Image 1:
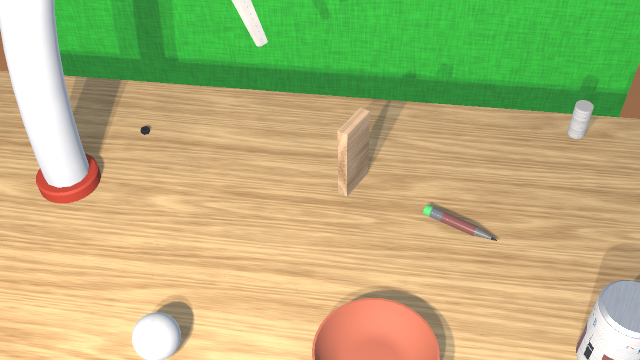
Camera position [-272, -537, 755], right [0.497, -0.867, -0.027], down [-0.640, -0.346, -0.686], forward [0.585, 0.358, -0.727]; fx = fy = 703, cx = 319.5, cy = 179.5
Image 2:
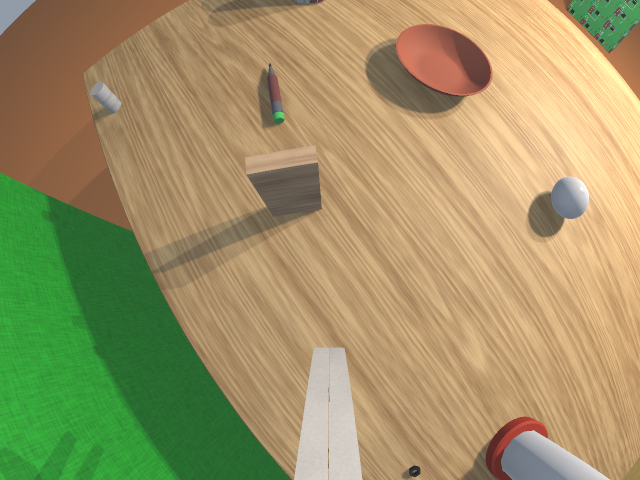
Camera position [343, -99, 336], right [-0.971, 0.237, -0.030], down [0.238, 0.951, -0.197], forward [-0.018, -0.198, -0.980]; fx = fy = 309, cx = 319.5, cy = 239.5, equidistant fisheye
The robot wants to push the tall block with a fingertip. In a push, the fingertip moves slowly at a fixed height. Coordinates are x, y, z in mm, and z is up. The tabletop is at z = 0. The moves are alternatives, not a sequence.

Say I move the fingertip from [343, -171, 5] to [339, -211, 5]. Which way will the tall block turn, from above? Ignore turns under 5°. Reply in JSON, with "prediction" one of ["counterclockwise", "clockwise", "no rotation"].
{"prediction": "counterclockwise"}

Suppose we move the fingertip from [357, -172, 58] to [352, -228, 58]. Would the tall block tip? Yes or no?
Yes

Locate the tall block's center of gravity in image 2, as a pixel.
[290, 187]

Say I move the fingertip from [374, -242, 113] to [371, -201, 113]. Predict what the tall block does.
It starts to tip over.

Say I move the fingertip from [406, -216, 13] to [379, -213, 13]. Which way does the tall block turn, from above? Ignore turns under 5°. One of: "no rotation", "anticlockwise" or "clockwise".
no rotation
